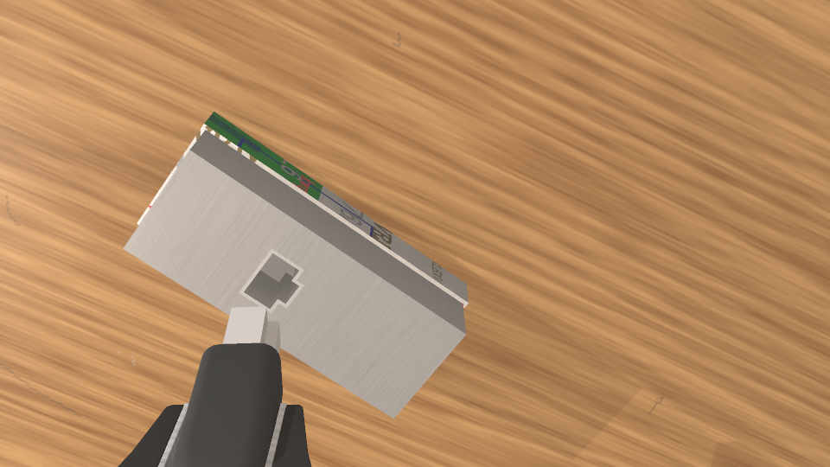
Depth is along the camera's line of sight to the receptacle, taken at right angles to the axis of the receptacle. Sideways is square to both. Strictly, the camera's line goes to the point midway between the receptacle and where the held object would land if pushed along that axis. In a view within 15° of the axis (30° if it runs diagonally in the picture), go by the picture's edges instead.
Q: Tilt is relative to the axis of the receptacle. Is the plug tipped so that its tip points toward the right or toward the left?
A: Its tip points toward the left.
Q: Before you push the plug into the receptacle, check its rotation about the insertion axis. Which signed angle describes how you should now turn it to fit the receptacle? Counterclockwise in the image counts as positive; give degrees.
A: -37°
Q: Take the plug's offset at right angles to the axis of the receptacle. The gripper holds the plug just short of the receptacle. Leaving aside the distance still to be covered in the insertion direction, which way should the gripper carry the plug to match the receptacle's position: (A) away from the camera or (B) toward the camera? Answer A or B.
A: A
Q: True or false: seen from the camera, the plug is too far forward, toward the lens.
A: True
